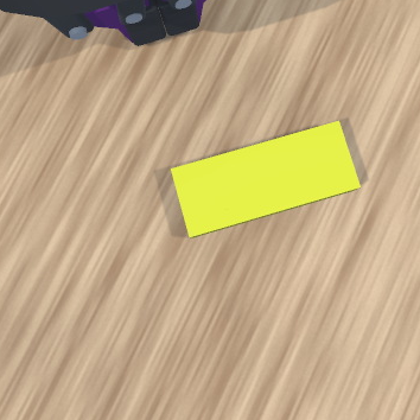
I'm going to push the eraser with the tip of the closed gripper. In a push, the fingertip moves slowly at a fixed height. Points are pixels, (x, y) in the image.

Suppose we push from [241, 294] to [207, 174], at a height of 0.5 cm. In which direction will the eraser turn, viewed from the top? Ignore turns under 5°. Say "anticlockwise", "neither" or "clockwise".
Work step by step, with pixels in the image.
In the image, it goes mostly up.
The center of mass is at [264, 180].
The push's line passes left of the center of mass.
Pushing up, left of the center of mass, turns it clockwise.
Answer: clockwise
